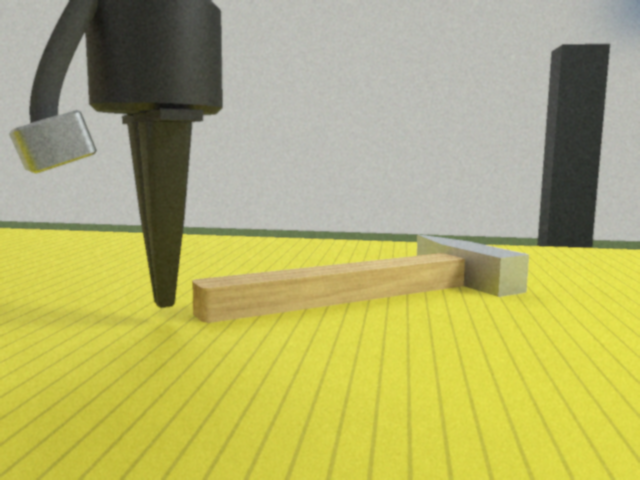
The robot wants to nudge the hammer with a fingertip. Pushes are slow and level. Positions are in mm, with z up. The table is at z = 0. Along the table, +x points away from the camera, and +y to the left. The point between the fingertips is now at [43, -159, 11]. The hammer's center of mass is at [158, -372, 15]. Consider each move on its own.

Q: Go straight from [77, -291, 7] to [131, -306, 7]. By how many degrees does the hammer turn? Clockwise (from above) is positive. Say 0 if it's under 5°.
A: 17

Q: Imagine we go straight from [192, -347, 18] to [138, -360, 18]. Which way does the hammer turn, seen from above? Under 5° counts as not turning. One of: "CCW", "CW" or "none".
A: CCW

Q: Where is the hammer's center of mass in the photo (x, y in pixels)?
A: [457, 266]

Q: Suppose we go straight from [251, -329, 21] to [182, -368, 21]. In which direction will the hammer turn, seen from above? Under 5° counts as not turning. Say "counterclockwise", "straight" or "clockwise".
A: clockwise

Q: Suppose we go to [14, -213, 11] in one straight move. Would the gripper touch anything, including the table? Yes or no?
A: No

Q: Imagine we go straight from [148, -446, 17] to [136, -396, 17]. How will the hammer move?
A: It slides, and turns clockwise by about 15° (seen from above).

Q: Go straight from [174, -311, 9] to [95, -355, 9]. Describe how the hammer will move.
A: It slides, and turns counterclockwise by about 50° (seen from above).

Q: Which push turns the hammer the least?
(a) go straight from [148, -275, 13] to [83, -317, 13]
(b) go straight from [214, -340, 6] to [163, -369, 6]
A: (b)

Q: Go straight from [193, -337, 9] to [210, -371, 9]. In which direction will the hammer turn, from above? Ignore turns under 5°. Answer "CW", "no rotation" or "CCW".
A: CW

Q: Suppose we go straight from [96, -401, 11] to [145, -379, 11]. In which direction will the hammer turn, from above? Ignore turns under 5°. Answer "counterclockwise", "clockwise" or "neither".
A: neither

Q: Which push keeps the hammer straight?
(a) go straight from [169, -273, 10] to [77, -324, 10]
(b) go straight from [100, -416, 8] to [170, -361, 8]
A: (b)

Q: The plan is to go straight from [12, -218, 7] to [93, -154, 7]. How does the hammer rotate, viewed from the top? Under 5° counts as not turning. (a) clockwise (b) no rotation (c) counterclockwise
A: a
